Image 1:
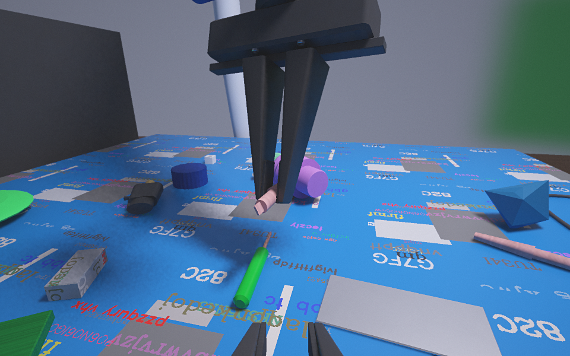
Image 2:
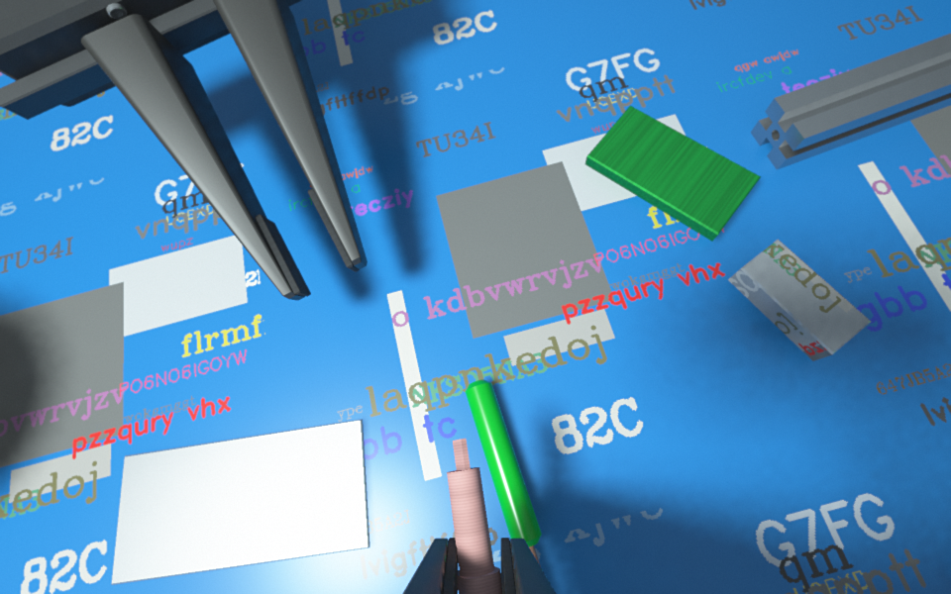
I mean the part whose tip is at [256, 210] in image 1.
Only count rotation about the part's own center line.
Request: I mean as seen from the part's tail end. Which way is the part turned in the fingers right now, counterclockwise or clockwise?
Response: clockwise

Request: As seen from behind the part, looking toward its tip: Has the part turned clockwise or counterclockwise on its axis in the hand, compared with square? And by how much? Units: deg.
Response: clockwise, 22°

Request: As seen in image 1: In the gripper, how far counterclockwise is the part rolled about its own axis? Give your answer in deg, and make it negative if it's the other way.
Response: 22
